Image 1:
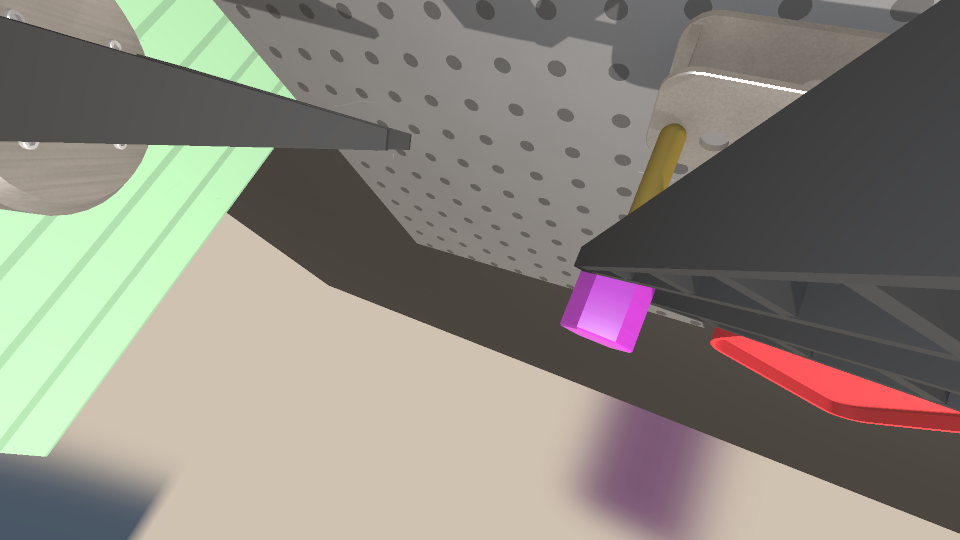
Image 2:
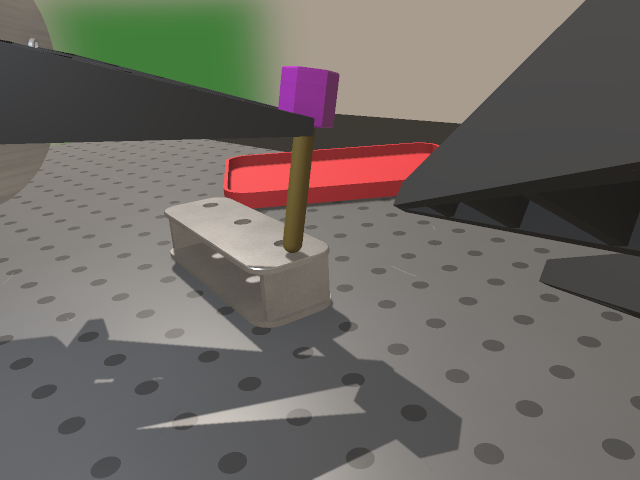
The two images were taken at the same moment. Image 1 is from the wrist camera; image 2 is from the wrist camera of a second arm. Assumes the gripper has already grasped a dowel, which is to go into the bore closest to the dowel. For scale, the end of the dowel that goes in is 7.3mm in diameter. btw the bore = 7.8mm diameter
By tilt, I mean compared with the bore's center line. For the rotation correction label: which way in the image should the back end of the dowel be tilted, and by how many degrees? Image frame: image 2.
Left, 10°
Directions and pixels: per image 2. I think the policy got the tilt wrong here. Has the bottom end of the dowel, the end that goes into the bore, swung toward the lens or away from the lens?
toward
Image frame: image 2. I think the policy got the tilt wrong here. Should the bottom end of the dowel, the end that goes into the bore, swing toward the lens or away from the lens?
away
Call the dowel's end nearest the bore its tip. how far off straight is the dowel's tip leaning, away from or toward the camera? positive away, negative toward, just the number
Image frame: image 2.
-5°
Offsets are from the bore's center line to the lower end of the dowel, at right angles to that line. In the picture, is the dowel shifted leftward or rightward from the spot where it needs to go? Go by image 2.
It's shifted rightward.
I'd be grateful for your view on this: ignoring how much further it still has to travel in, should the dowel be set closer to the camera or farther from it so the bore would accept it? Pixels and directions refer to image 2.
farther
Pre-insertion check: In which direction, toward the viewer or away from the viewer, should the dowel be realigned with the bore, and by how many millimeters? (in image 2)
Away from the viewer, 11.0 mm
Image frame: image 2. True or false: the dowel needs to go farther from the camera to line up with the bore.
True
